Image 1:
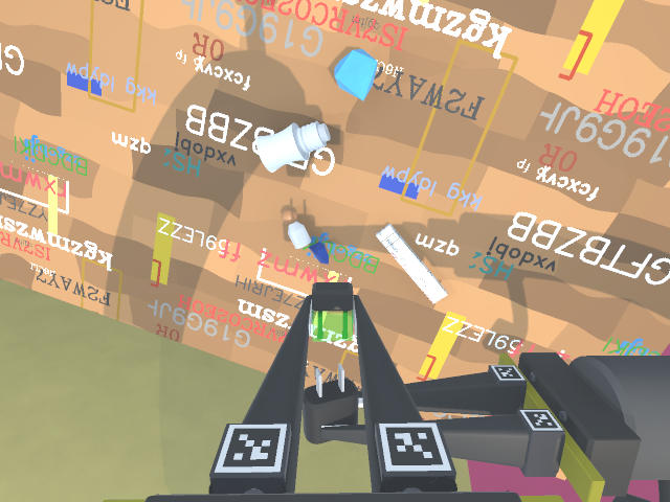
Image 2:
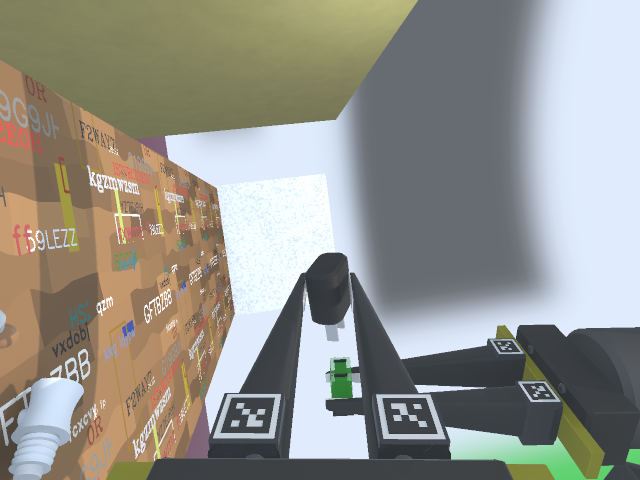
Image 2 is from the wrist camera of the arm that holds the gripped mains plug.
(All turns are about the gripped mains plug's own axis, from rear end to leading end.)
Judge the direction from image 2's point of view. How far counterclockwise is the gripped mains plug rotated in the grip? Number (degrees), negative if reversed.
-18
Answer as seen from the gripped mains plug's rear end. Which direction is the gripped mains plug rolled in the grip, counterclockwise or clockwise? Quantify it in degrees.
18 degrees clockwise
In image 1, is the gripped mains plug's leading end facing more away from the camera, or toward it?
toward
